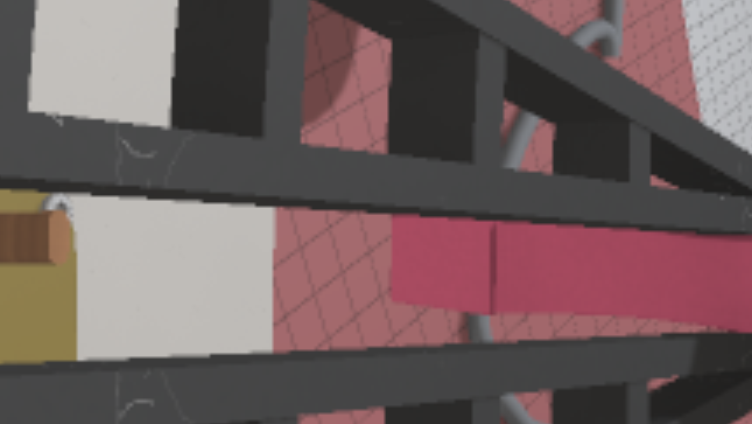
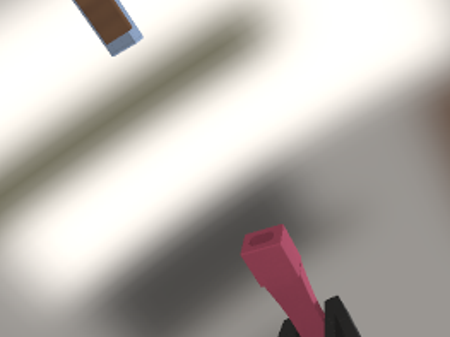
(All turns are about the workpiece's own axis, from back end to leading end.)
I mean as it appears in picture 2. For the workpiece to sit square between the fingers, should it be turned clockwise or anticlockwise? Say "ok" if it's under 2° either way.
anticlockwise
